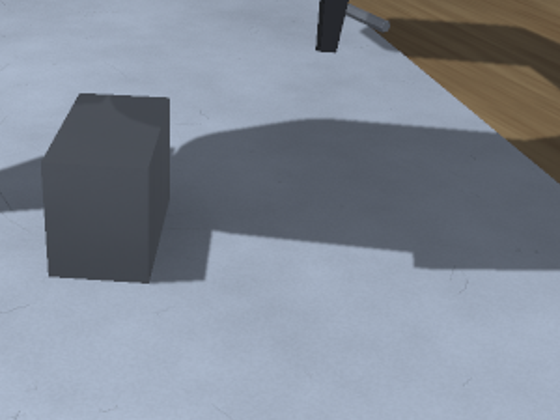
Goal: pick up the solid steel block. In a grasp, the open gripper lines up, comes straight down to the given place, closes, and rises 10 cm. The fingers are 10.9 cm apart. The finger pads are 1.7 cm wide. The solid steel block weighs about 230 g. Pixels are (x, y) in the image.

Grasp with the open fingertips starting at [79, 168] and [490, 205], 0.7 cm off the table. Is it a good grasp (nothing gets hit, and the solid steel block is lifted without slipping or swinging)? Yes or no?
No
